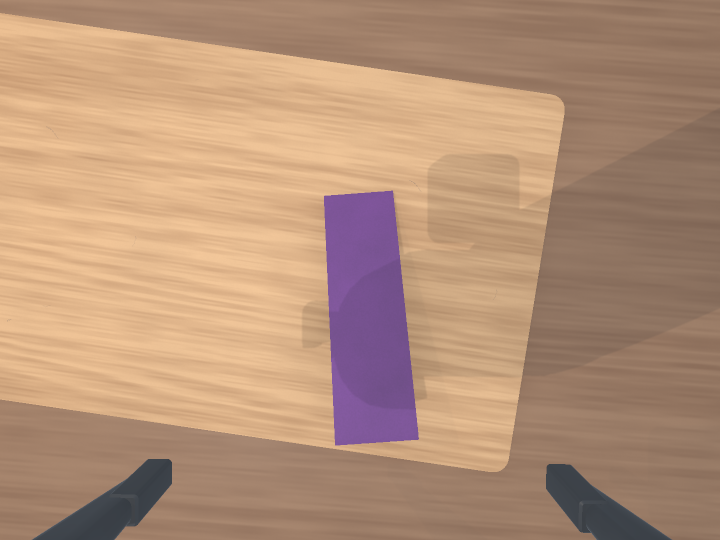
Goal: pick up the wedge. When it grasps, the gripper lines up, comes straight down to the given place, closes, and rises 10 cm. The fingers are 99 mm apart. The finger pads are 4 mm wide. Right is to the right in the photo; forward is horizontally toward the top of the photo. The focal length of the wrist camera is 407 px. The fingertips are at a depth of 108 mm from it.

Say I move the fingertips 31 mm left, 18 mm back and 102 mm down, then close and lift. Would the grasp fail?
Yes.
